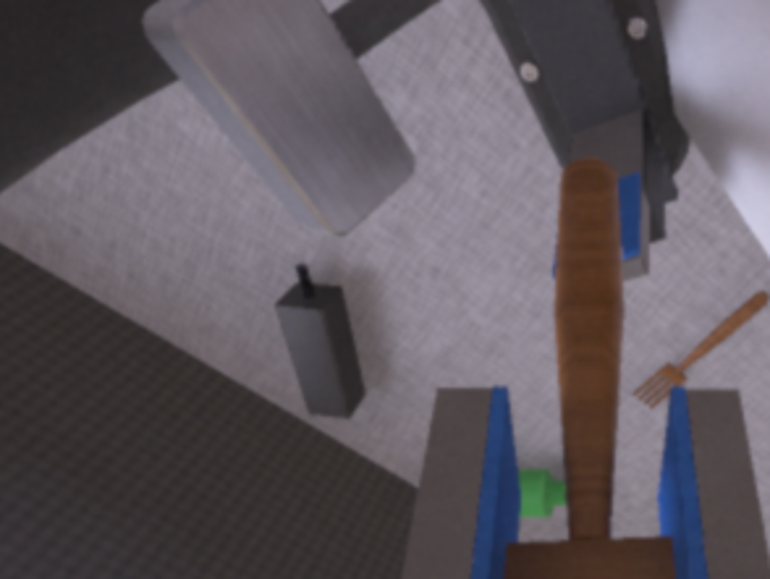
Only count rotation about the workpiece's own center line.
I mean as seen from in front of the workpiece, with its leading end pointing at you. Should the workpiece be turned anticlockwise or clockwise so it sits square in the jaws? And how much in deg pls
anticlockwise, 4°
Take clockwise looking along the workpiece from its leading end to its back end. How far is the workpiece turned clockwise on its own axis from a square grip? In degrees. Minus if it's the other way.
4
